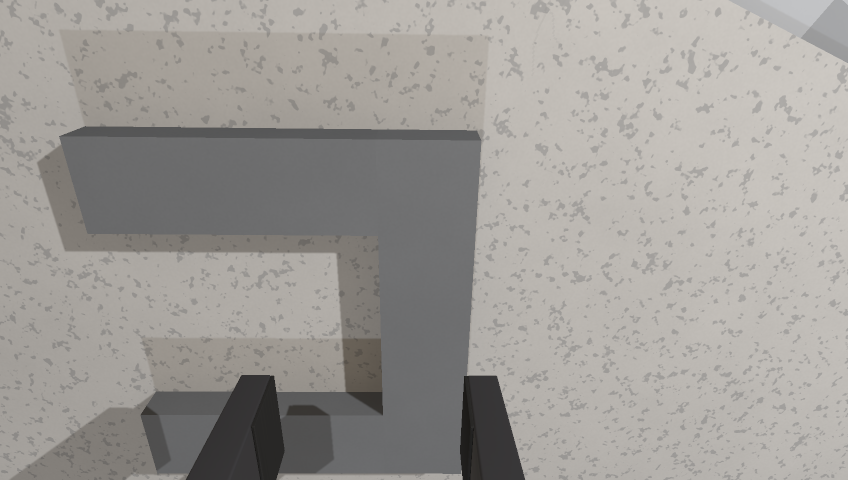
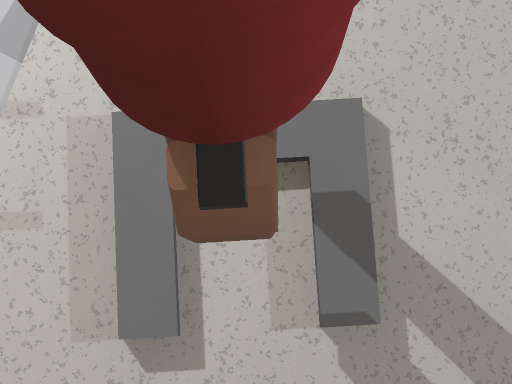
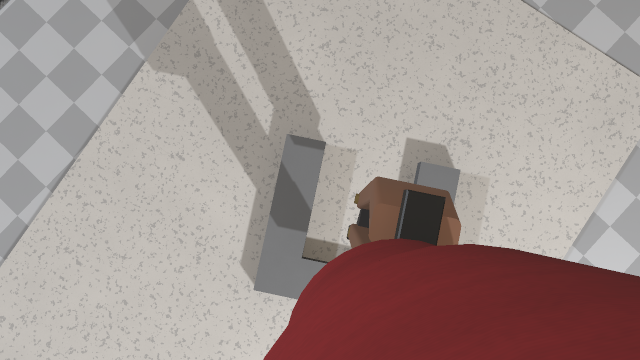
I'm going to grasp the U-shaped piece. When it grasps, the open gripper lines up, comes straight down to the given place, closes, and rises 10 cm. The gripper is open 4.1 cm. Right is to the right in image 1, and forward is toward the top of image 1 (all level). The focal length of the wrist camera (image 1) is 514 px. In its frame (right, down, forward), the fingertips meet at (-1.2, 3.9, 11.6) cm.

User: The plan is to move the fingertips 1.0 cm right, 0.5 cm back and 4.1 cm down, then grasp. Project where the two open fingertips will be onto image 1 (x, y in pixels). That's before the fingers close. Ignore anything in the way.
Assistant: (349, 326) and (485, 326)

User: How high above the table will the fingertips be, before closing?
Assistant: 0.5 cm

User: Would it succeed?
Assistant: Yes.
